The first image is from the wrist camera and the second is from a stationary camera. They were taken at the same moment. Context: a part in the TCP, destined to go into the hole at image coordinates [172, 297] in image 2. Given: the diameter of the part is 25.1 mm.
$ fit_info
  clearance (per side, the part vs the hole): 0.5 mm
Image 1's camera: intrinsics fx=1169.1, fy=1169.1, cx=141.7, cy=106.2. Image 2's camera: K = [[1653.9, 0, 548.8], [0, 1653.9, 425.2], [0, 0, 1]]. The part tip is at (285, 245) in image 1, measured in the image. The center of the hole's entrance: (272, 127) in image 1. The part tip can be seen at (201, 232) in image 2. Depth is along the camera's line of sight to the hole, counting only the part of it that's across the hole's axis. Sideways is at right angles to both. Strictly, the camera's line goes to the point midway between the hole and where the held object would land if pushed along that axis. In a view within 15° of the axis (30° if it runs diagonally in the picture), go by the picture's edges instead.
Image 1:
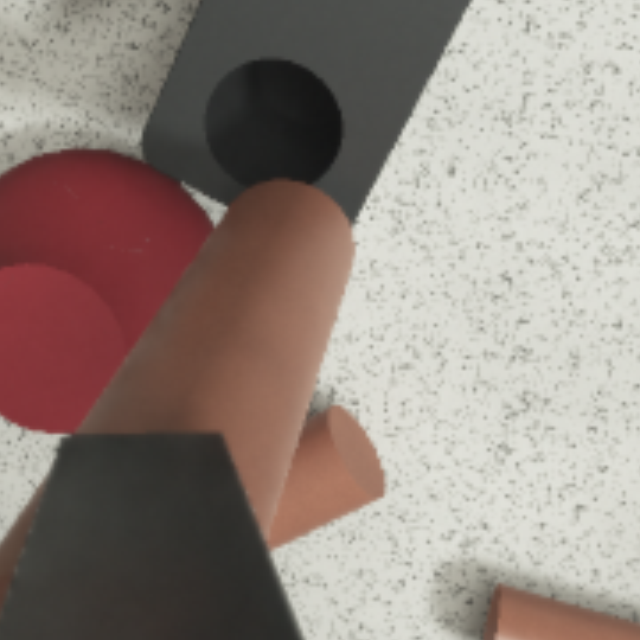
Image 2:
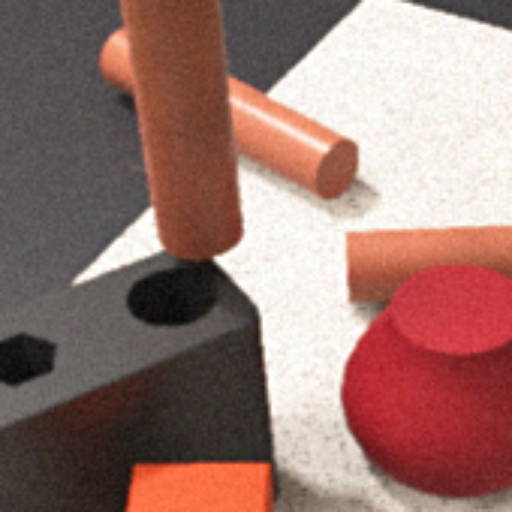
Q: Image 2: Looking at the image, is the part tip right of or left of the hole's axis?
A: Right
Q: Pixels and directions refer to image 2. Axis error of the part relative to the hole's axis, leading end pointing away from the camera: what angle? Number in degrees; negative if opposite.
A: 0
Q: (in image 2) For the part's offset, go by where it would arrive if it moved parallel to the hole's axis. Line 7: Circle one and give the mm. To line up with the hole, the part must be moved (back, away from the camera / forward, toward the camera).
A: Forward, toward the camera, 17.5 mm
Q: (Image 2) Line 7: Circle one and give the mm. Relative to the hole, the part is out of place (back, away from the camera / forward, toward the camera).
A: Back, away from the camera, 17.5 mm
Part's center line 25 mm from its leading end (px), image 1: (260, 298)
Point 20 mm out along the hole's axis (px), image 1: (251, 156)
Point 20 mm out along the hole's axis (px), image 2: (164, 241)
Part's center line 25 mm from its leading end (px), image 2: (191, 161)
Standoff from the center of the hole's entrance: 8.2 mm
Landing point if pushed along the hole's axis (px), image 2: (204, 255)
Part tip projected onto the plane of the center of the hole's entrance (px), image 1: (293, 230)
